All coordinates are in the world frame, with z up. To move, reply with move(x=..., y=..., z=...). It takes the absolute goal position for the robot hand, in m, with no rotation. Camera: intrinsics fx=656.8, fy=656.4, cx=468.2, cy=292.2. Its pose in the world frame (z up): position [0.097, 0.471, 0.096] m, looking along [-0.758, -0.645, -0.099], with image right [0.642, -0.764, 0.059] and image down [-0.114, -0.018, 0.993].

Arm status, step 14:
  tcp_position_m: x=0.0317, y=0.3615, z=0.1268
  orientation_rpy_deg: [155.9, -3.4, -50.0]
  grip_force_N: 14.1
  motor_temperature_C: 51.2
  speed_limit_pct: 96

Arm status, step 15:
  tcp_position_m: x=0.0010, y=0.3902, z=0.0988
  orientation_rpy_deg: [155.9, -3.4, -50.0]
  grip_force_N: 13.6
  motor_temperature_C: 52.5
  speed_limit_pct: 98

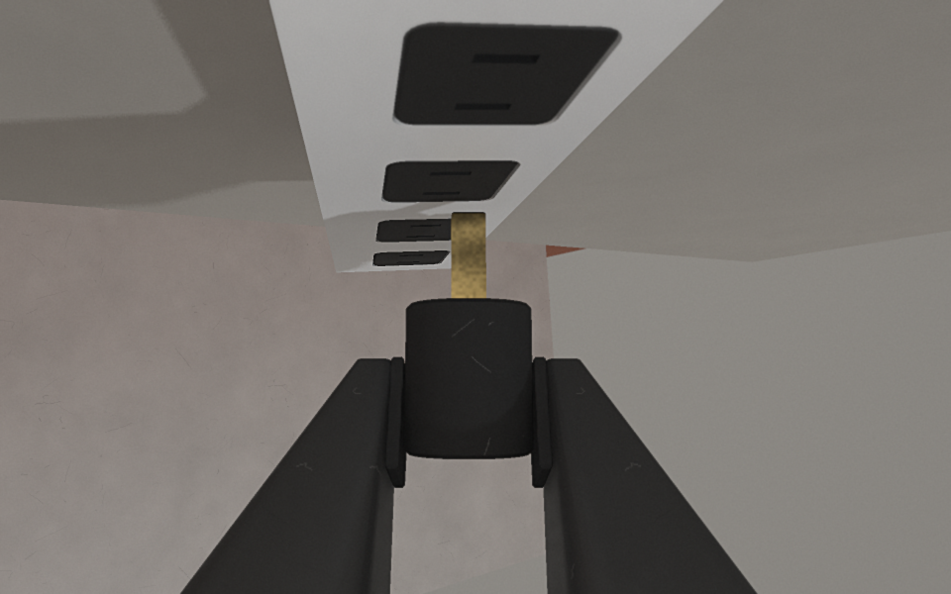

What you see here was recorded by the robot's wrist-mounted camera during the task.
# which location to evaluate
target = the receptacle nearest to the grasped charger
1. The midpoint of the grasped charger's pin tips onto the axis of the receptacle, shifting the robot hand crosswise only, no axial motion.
move(x=0.0091, y=0.4020, z=0.0988)

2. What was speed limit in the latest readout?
98%
